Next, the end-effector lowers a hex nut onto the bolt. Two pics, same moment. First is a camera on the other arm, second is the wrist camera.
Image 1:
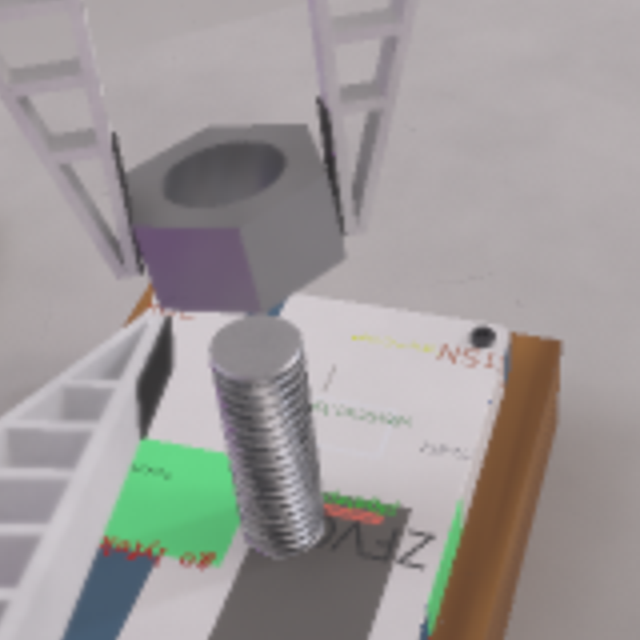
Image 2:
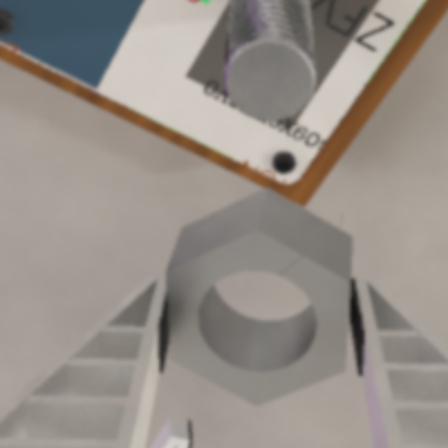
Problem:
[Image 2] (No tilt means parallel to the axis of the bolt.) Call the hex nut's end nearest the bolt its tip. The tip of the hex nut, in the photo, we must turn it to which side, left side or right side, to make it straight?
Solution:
left
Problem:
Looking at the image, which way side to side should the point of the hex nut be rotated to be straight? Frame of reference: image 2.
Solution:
Left
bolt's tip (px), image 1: [255, 344]
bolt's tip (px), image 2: [269, 82]
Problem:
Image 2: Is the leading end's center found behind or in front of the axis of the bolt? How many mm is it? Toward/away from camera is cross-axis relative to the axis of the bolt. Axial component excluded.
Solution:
behind, 16.1 mm
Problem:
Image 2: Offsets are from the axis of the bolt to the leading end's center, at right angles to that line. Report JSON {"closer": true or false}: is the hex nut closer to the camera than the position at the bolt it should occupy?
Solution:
{"closer": false}
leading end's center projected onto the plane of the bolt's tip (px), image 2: [267, 164]
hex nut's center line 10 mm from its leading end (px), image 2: [259, 309]
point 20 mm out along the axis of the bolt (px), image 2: [269, 143]
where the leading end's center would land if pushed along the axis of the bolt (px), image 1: [271, 414]
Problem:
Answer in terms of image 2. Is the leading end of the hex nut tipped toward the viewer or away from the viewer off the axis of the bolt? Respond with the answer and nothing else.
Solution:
away
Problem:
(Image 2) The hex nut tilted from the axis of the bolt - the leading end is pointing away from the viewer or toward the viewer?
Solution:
away
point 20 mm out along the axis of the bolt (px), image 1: [240, 250]
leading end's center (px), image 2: [266, 274]
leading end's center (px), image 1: [247, 257]
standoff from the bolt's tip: 31.7 mm
